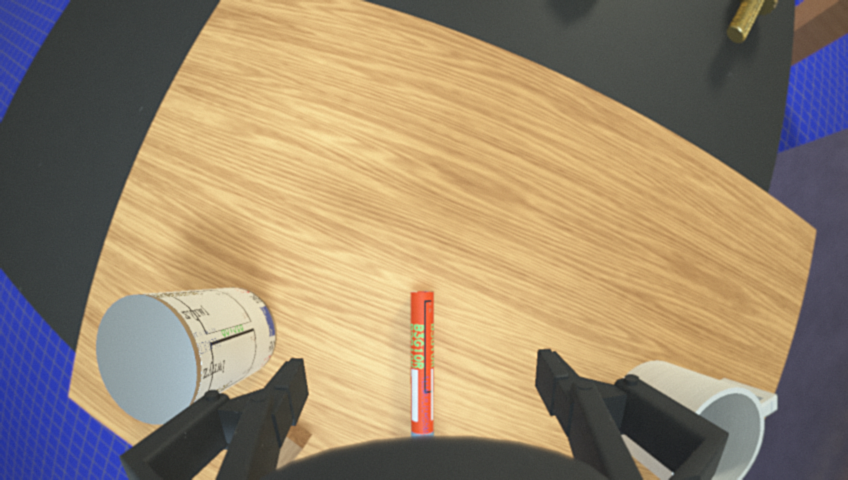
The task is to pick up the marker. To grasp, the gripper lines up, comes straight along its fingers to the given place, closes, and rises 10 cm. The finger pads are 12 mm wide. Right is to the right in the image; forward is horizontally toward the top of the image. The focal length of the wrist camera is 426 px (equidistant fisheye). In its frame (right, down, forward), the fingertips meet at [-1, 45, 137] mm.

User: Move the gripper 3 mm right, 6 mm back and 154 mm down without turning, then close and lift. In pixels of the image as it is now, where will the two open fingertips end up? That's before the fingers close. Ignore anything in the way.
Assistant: [367, 332] and [479, 327]

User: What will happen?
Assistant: It's held firmly, and lifts cleanly.

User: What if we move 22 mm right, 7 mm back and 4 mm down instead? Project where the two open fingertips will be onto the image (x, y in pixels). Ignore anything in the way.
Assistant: [372, 393] and [588, 378]

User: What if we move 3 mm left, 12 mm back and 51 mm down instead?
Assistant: [328, 375] and [498, 370]

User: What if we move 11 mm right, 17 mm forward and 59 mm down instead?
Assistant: [360, 312] and [525, 305]

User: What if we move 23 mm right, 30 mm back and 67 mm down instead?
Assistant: [387, 404] and [541, 394]

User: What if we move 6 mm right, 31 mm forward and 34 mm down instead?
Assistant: [339, 284] and [527, 277]

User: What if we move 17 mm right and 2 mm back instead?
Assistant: [355, 384] and [580, 370]

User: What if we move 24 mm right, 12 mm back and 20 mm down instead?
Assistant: [383, 395] and [578, 381]

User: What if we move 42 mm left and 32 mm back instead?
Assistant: [207, 448] and [413, 458]
